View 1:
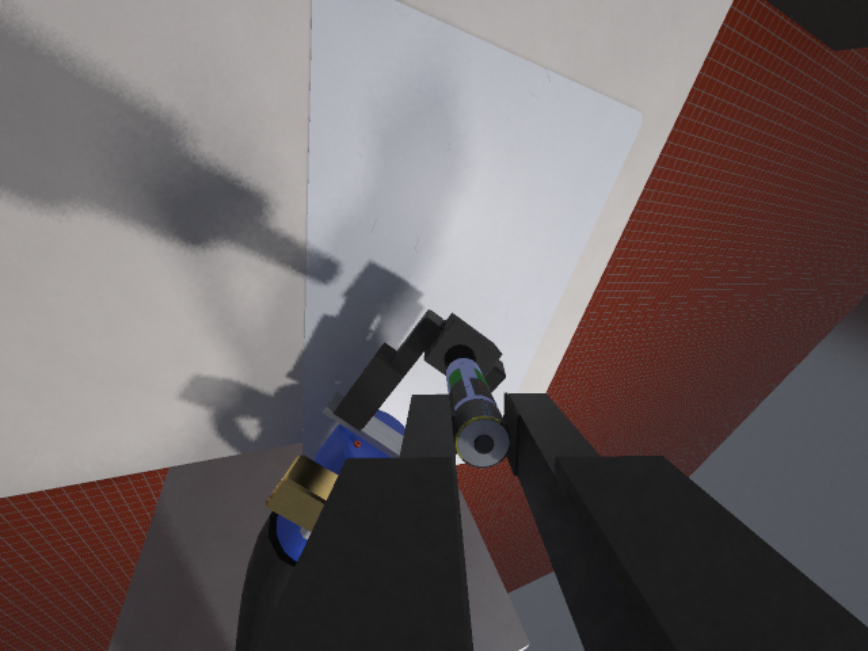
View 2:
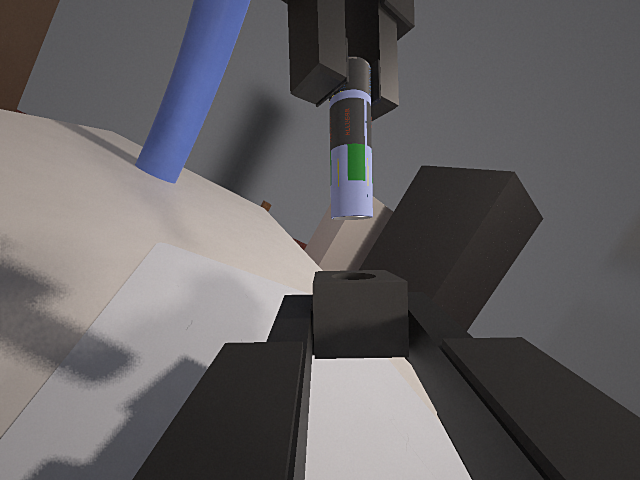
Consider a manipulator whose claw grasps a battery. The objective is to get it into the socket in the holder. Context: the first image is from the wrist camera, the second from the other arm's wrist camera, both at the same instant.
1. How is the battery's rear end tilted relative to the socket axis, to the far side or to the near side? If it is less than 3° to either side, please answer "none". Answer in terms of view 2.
none
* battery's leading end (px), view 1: (463, 374)
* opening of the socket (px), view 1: (459, 360)
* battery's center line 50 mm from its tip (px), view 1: (476, 420)
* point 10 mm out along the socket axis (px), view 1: (461, 365)
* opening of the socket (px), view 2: (353, 275)
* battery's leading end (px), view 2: (351, 218)
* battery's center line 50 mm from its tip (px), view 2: (349, 105)
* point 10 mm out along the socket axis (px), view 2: (352, 253)
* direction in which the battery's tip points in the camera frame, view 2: [0.02, 1.00, 0.00]
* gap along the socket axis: 25.6 mm
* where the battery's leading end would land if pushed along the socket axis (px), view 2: (353, 276)
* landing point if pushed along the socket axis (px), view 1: (459, 360)
